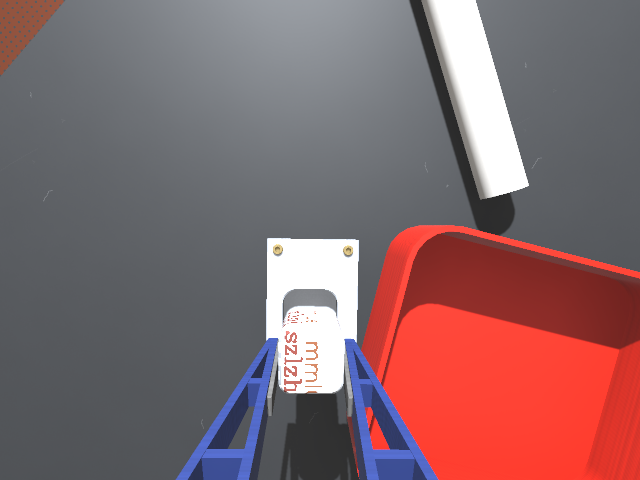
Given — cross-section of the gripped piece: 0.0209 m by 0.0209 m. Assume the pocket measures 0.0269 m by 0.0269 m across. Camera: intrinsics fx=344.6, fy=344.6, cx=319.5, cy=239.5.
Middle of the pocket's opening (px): (309, 317)
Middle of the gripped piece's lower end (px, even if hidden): (310, 337)
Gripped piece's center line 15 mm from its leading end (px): (311, 351)
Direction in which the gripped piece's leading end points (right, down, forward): [-0.04, -0.04, 1.00]
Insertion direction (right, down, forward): [-0.03, -0.04, 1.00]

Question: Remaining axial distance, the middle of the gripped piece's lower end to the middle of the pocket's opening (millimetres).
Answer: Can't tell exactly when looking along the axis: roughly 26 to 44 mm. A side view would settle it.
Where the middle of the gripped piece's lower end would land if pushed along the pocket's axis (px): (310, 315)

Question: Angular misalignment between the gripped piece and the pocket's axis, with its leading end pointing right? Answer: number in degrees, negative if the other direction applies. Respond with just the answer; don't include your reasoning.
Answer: -1

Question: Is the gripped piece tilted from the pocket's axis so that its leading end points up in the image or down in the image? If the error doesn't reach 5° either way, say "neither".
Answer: neither

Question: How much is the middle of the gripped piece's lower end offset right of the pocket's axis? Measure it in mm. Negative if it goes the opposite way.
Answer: +0.3
